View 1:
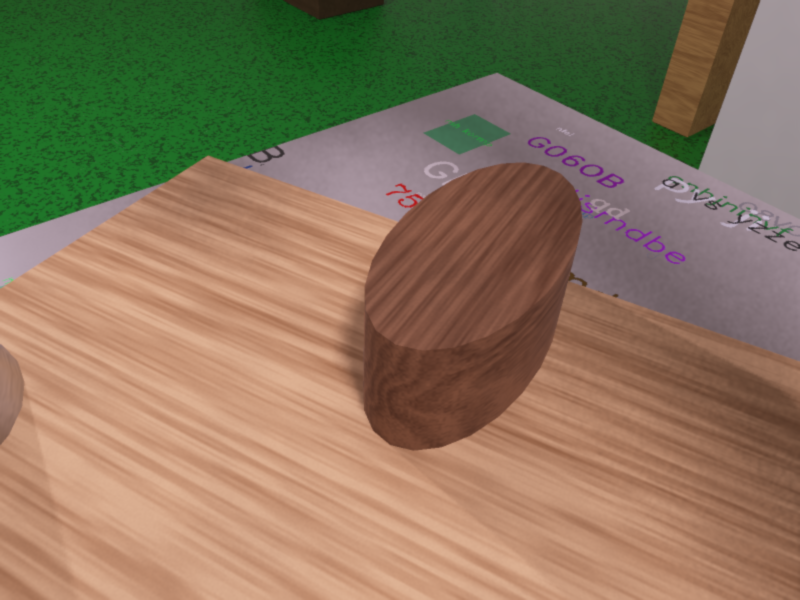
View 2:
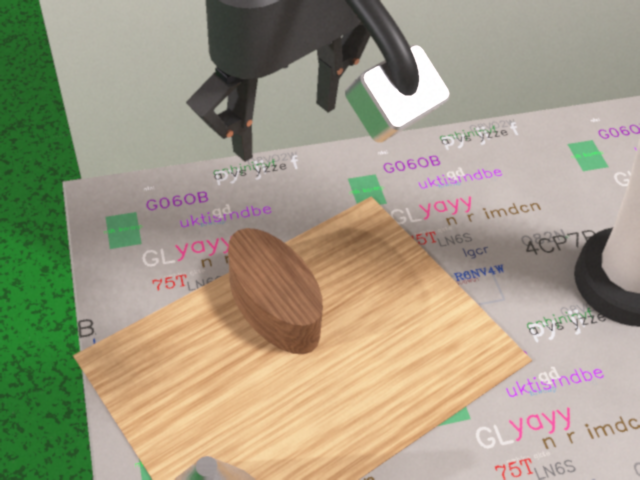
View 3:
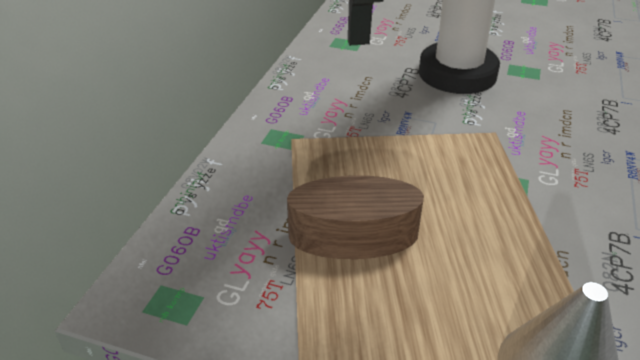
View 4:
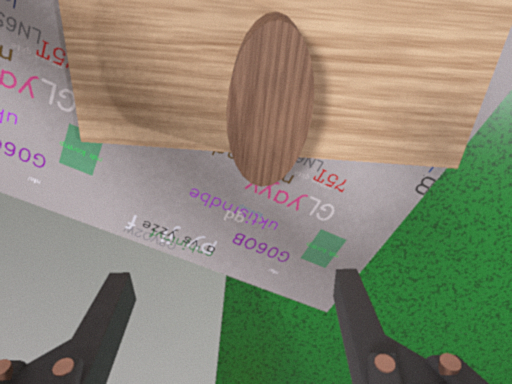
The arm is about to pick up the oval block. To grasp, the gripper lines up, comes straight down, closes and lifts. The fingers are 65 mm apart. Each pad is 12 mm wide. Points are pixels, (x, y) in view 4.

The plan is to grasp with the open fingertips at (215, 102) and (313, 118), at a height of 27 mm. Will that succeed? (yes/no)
yes
